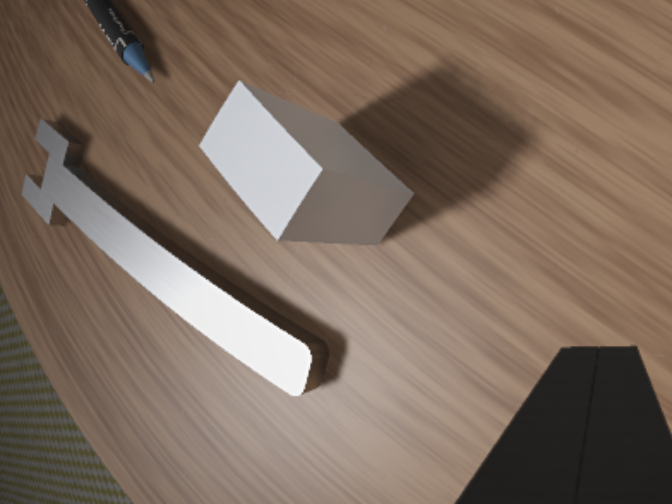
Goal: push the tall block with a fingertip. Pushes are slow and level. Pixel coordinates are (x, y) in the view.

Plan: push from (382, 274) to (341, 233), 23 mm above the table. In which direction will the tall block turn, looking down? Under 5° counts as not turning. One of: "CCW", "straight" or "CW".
CW
